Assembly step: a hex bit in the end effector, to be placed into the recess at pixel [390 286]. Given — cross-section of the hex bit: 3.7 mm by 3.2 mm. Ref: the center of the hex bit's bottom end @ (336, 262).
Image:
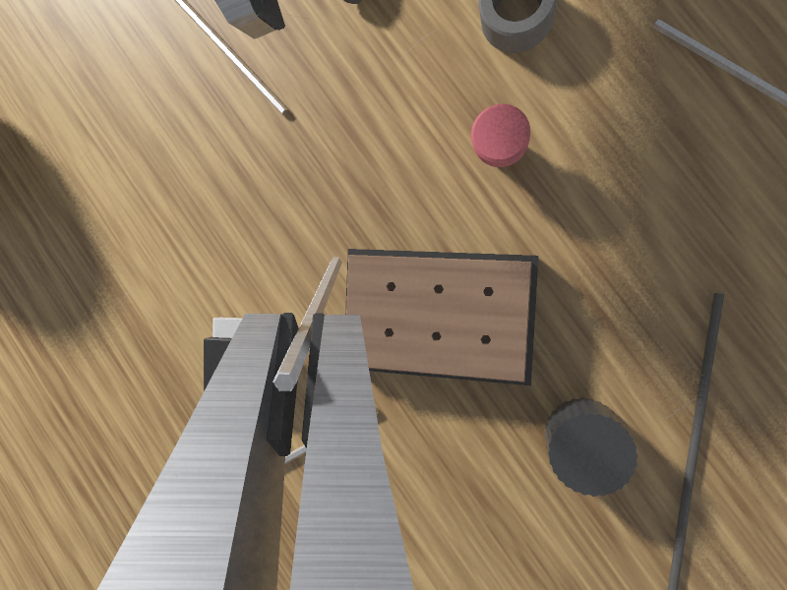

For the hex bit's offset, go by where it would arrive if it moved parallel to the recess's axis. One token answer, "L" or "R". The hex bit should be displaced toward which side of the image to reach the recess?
R
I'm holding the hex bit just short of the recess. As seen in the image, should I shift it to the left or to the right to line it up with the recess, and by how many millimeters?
To the right, 7.0 mm
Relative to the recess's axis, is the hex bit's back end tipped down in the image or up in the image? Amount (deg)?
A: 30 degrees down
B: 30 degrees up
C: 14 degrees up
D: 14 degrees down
D
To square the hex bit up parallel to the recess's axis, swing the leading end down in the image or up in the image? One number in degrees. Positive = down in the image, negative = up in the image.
+14
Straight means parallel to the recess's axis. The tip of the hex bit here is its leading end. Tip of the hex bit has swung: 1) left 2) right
1
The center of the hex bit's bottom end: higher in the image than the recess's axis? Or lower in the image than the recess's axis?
higher
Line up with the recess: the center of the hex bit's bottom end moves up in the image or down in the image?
down
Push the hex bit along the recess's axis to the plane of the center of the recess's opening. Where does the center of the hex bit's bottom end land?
(373, 264)
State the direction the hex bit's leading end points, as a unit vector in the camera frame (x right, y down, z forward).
[-0.01, -0.28, 0.96]
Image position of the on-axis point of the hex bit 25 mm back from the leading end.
(327, 283)
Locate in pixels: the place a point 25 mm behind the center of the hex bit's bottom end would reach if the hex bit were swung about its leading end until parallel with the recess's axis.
(304, 260)
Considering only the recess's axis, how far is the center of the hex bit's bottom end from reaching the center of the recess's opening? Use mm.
Unclear from nearly end-on: about 36 to 57 mm. A look from the side would help.
